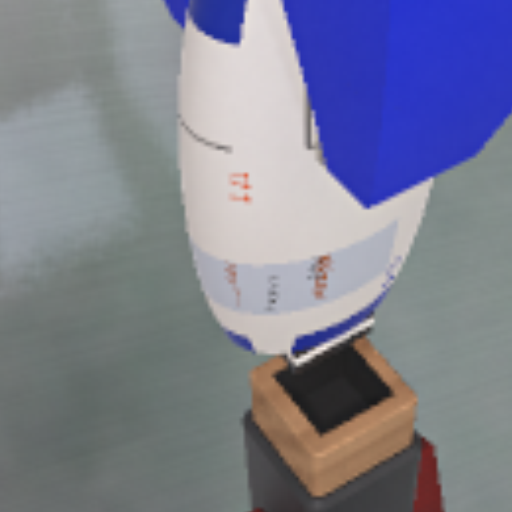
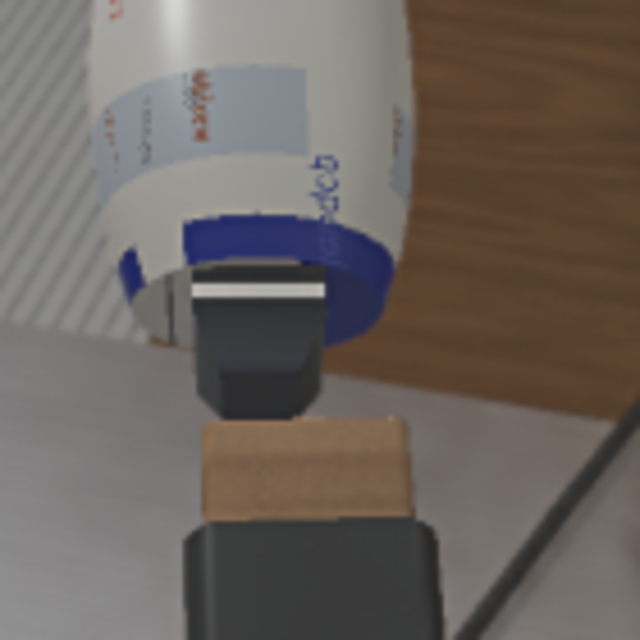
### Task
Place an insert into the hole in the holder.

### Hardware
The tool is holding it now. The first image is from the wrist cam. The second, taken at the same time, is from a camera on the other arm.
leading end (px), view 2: (260,396)
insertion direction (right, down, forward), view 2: [0.05, 0.89, -0.46]
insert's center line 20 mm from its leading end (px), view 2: (255,208)
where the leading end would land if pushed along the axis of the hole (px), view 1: (306,388)
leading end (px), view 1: (306,341)
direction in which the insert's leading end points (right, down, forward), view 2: [0.04, 0.91, -0.41]

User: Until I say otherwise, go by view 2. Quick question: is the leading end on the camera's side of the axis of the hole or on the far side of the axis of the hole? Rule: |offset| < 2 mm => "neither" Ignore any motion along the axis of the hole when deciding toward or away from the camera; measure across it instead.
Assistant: neither

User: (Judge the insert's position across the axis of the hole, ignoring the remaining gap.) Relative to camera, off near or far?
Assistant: Far
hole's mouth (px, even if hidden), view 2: (303,480)
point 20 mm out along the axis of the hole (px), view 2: (293,292)
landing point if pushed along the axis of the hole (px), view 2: (264,491)
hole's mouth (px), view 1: (333,384)
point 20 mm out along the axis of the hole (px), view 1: (335,282)
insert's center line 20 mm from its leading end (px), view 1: (312,234)

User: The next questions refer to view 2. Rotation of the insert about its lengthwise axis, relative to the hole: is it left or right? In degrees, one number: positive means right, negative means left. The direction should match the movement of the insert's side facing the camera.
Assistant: 1

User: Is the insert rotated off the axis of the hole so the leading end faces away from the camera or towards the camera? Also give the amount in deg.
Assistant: 3 degrees away
